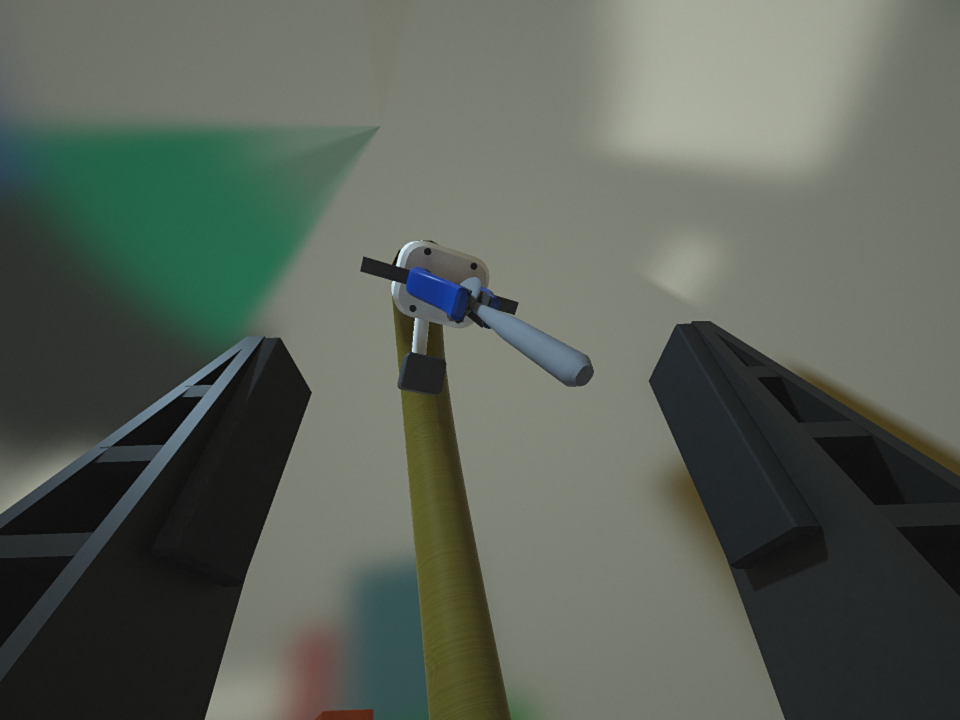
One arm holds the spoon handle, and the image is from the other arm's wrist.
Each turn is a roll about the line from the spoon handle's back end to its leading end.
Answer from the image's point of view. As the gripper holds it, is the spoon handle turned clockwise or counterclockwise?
Clockwise
